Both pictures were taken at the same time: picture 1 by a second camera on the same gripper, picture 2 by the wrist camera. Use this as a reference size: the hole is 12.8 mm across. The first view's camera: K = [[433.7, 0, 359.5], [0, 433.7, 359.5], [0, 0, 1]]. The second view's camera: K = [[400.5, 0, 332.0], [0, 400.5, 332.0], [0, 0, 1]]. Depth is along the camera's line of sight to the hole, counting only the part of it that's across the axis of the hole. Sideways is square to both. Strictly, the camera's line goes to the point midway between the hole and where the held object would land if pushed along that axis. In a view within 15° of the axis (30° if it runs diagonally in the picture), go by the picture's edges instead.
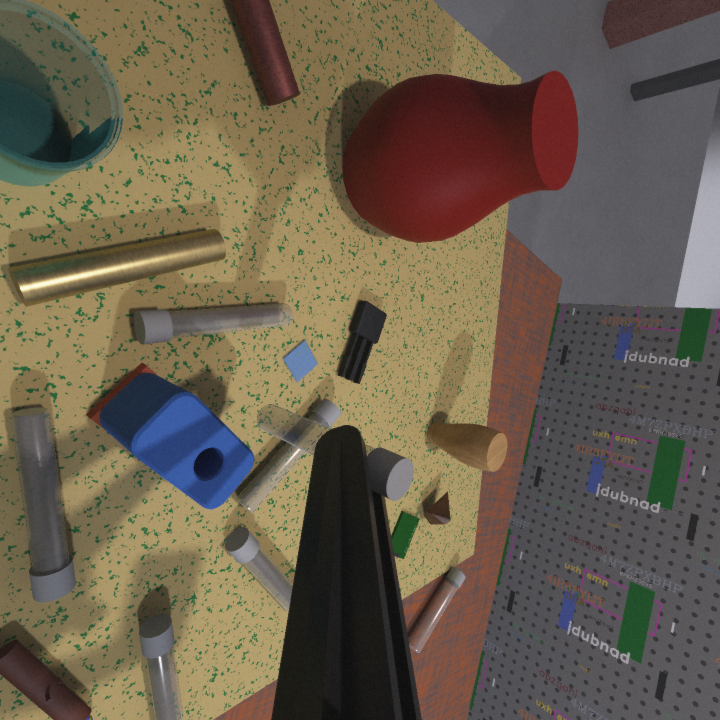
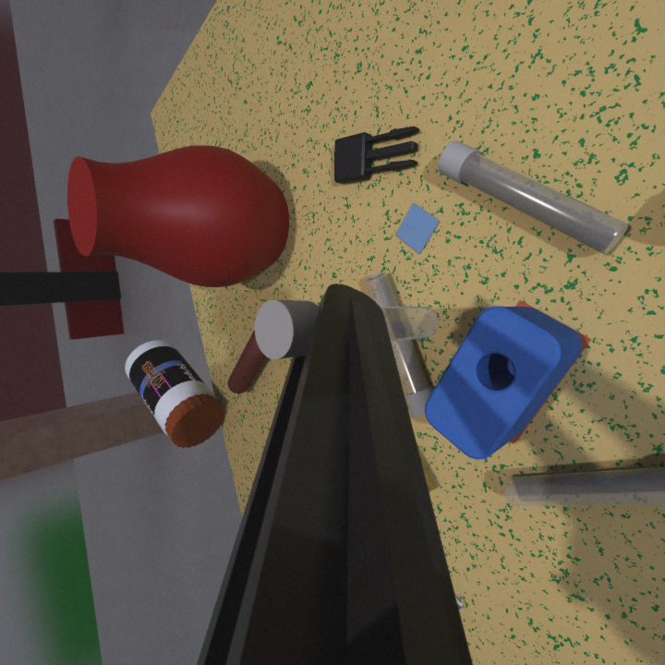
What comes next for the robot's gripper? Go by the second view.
Shift the grasped tube 21.0 mm toward the bottom of the picture and 19.1 mm toward the viewer. Then guide it straight in.
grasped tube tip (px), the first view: [267, 416]
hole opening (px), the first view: [209, 463]
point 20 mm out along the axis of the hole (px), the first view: [236, 482]
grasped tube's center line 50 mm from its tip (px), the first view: [351, 456]
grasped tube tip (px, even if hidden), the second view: [425, 322]
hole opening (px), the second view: [493, 372]
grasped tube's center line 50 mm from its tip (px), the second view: [334, 326]
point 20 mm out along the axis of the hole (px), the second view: [469, 380]
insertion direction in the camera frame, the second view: [0.66, -0.04, 0.75]
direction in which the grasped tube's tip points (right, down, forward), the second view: [0.66, -0.04, 0.75]
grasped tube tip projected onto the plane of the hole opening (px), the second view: [431, 321]
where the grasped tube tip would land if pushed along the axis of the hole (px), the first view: [260, 413]
